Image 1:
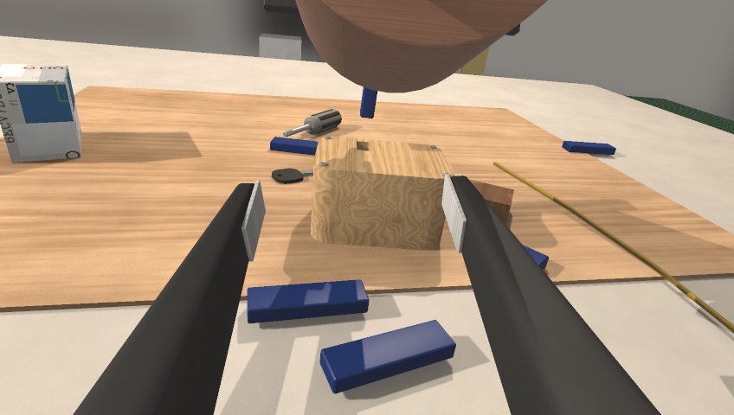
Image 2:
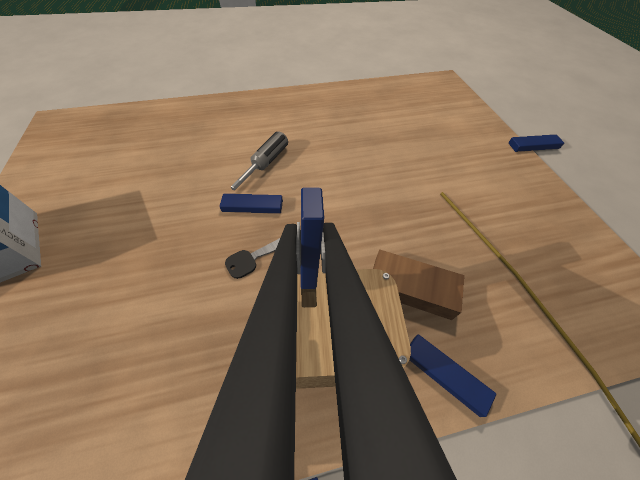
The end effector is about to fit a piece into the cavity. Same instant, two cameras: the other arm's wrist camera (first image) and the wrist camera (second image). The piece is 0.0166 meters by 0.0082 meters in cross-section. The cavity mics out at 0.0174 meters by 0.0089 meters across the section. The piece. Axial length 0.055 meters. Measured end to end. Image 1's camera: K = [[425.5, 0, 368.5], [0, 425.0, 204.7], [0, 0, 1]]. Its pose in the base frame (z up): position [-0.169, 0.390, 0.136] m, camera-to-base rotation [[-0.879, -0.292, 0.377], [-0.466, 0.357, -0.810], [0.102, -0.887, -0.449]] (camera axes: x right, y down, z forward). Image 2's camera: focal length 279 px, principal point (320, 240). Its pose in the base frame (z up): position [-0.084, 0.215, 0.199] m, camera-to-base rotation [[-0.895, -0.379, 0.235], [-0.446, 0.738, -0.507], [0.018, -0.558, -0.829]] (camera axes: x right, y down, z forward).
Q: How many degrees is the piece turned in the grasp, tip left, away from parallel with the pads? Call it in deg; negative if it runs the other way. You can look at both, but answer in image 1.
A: 3.1

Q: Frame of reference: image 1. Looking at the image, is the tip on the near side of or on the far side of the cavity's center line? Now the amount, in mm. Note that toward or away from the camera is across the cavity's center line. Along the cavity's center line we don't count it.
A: 1.7 mm to the far side

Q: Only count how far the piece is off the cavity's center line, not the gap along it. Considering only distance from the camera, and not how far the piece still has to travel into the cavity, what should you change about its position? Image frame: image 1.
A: Move it closer to the camera

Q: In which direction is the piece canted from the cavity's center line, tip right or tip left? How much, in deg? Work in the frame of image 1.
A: 2.4° left
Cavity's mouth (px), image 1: (363, 145)
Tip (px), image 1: (366, 115)
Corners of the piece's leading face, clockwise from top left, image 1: (360, 111), (371, 113), (372, 118), (361, 117)
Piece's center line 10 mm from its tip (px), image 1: (368, 99)
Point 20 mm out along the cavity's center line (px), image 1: (366, 115)
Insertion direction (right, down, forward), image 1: [-0.10, 0.89, 0.45]
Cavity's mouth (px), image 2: (308, 293)
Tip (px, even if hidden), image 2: (308, 275)
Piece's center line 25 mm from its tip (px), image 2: (309, 248)
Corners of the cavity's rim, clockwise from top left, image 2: (301, 279), (315, 279), (317, 307), (301, 307)
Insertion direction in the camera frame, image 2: [-0.02, 0.56, 0.83]
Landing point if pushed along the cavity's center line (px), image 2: (308, 290)
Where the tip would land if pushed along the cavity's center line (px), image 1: (363, 145)

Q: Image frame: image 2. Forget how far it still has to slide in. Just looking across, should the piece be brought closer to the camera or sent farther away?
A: closer

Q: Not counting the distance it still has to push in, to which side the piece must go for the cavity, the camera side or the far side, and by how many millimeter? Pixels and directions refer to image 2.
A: To the camera side, 1.7 mm.
